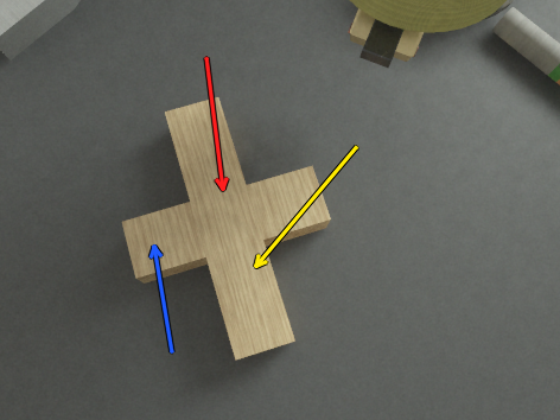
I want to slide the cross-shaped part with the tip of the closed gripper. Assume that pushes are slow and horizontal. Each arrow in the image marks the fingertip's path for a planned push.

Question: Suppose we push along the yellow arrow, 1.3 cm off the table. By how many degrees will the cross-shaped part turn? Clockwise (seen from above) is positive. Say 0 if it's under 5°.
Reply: 38
